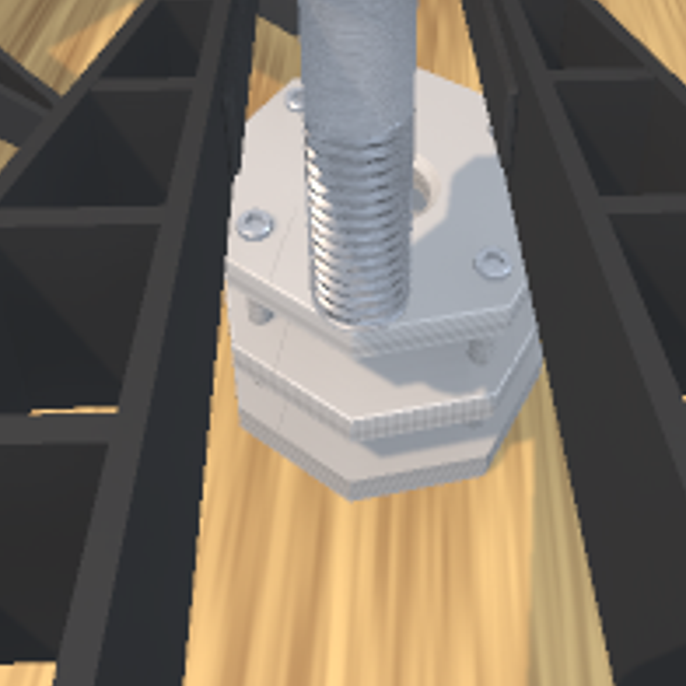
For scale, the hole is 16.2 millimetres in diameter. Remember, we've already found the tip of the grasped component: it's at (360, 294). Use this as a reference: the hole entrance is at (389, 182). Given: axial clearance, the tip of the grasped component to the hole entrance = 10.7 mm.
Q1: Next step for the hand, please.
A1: Swing the grasped component's rear end 3.4° nearer to the camera, pivoting on its tip. Shift the grasped component 4.3 mm to the right and 34.7 mm further from the camera. Then push it straight in.
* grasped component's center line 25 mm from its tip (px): (359, 174)
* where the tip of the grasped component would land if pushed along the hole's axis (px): (359, 336)
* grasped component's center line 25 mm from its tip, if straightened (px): (362, 182)
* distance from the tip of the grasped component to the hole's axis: 35.0 mm
